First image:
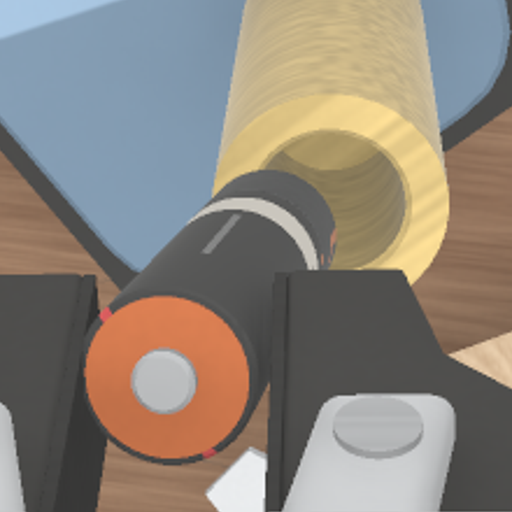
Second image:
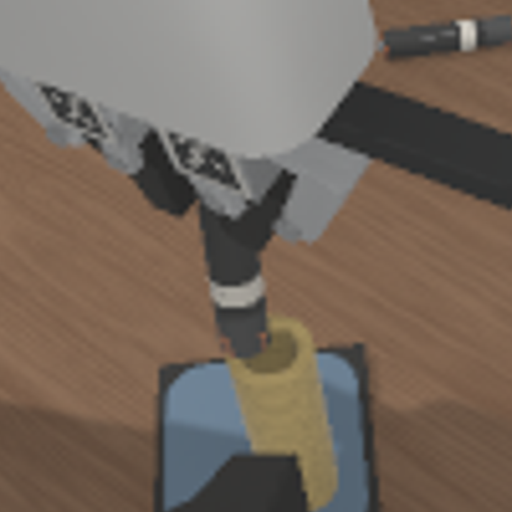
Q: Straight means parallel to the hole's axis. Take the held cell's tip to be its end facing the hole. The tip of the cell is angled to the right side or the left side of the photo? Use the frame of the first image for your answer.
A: It is angled to the right side.
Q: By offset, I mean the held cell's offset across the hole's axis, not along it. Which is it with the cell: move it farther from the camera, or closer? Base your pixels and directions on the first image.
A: Move it closer to the camera, 2 mm.
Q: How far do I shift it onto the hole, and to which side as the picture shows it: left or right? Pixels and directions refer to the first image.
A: 5 mm to the right
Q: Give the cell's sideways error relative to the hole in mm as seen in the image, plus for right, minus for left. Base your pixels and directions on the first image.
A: -5 mm
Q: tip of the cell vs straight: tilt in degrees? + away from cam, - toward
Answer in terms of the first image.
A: +10.7°
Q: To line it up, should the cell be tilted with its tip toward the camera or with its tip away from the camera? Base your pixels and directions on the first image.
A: Tilt it 10.7° with its tip toward the camera.
